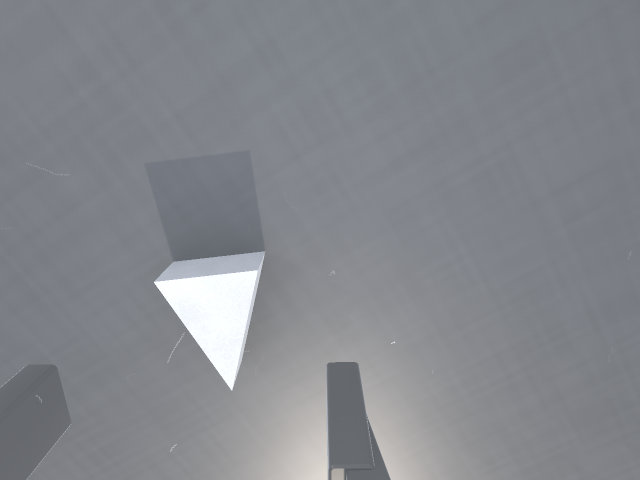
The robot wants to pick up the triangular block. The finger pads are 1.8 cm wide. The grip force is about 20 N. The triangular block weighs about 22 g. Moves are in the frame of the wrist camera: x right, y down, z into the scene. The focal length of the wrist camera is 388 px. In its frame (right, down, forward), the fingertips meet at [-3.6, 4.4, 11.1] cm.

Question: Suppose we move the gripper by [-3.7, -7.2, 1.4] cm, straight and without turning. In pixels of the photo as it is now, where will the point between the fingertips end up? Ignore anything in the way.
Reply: [94, 153]

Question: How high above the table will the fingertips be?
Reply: 3.2 cm

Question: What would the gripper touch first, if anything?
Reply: Nothing

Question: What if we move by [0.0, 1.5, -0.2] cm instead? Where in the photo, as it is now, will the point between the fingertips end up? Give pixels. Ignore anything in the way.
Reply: [194, 447]

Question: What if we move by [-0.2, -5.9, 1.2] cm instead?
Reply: [202, 193]

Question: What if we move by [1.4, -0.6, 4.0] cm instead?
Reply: [263, 338]

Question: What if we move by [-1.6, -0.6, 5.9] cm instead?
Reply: [202, 327]

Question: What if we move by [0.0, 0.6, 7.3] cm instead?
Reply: [245, 346]
